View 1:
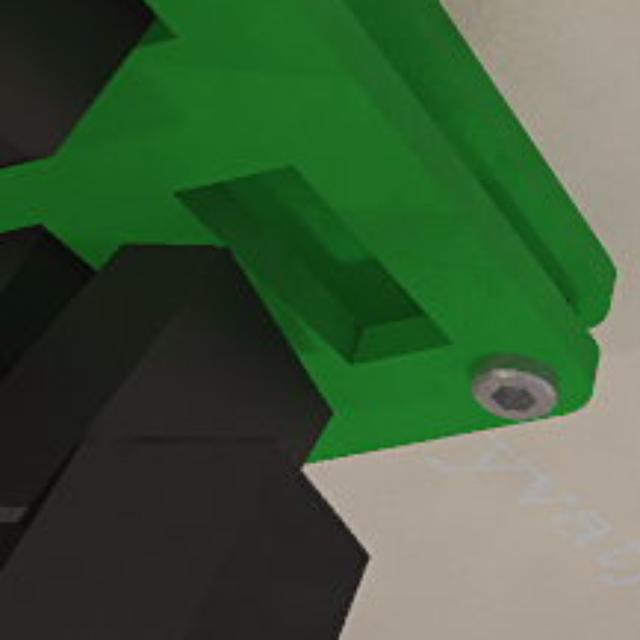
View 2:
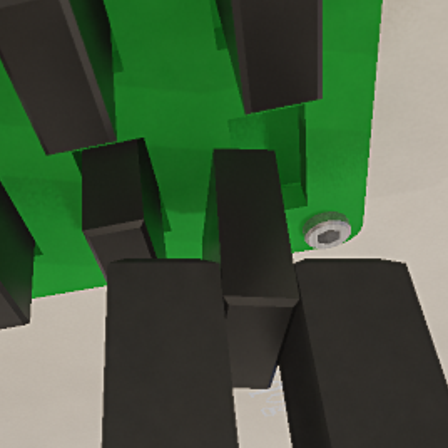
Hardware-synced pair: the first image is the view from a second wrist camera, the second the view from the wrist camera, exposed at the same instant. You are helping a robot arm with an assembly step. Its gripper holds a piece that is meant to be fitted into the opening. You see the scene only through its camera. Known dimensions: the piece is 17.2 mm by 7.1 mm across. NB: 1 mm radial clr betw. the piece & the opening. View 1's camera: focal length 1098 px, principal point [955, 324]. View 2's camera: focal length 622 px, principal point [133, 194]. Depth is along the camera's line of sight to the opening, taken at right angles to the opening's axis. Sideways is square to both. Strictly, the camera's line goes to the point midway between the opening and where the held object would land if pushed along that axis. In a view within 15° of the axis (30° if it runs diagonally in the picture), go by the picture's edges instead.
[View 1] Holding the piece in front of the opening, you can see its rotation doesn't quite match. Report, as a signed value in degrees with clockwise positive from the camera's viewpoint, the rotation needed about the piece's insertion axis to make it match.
-13 degrees
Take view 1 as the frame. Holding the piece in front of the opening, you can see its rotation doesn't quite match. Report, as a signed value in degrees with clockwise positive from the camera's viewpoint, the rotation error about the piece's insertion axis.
+13 degrees
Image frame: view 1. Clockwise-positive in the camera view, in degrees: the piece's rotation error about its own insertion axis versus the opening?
13°
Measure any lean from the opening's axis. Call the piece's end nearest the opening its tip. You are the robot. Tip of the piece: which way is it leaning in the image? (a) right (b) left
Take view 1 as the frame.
a
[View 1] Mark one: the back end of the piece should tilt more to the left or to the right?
right
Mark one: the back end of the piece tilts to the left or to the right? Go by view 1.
left
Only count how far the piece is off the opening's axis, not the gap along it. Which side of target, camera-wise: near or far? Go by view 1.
Far.
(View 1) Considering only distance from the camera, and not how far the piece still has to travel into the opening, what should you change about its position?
Move it closer to the camera
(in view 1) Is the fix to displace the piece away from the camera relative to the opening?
No
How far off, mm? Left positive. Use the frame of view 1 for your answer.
3.4 mm
